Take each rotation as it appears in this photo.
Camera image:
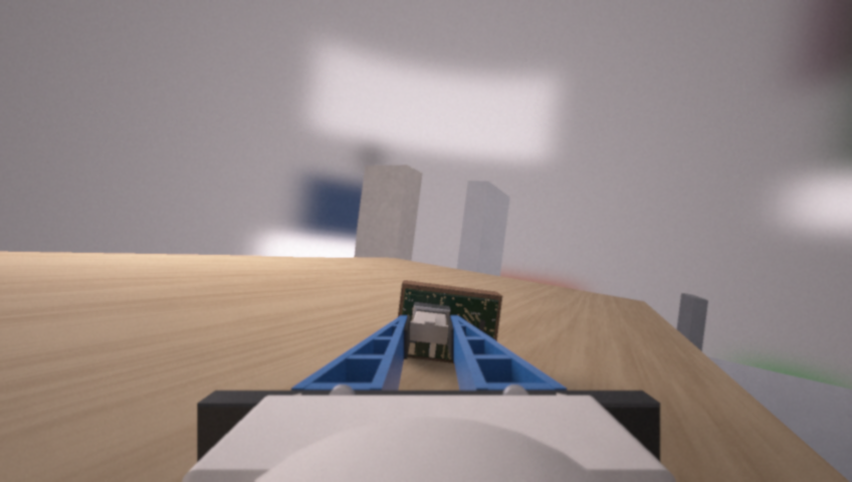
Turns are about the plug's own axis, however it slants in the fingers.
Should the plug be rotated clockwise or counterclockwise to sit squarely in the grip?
Counterclockwise
